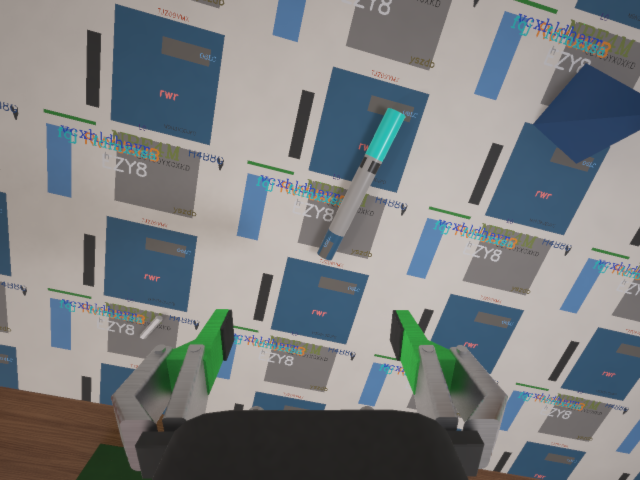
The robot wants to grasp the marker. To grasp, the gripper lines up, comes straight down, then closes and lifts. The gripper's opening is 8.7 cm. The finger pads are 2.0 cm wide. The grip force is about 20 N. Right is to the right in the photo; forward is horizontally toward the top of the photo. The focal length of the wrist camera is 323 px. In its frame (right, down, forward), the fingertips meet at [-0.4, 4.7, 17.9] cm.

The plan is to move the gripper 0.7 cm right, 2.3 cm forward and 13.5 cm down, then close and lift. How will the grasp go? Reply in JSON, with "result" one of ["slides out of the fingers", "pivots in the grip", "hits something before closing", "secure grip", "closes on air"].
{"result": "secure grip"}

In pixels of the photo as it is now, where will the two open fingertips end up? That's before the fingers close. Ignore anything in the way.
[274, 218] and [368, 219]

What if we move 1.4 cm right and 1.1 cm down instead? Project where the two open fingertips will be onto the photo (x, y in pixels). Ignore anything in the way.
[262, 313] and [411, 314]

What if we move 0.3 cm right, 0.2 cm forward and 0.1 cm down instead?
[238, 320] and [395, 320]
